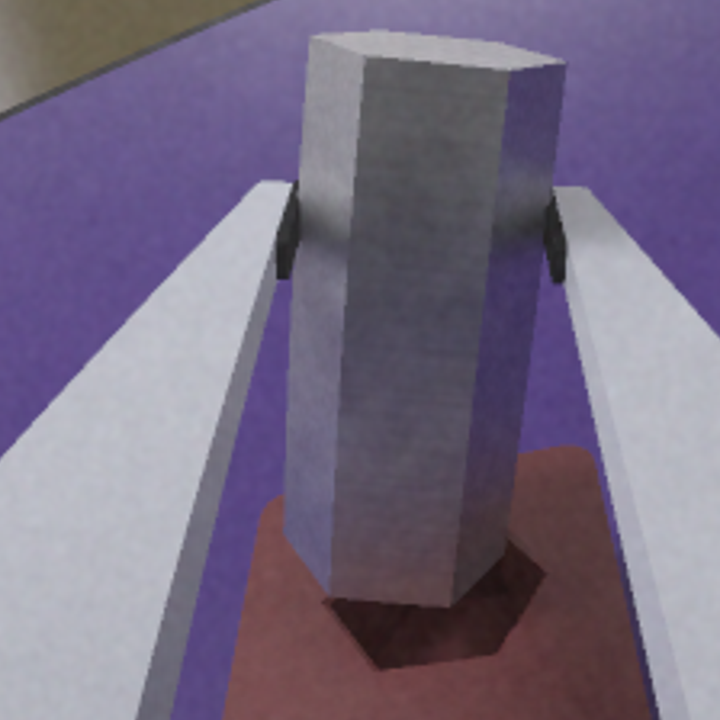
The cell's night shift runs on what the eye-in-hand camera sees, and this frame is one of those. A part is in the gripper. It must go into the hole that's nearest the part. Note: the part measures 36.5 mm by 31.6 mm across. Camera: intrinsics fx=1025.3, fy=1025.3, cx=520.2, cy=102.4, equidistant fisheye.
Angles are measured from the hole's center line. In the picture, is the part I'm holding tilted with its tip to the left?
Yes
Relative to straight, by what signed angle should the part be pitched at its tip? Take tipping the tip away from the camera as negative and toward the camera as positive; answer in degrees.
-5.2°
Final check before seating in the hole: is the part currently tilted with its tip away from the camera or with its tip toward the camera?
It is tilted with its tip 5.2° toward the camera.
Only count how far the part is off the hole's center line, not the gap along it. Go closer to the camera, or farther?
Closer.
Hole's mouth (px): (435, 587)
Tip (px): (393, 545)
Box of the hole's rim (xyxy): [333, 517, 539, 665]
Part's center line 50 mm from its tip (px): (417, 262)
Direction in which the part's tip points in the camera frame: [-0.11, 0.98, 0.16]
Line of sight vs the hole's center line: 45.3°
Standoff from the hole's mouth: 8 mm
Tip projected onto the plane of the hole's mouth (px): (405, 576)
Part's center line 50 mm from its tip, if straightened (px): (306, 291)
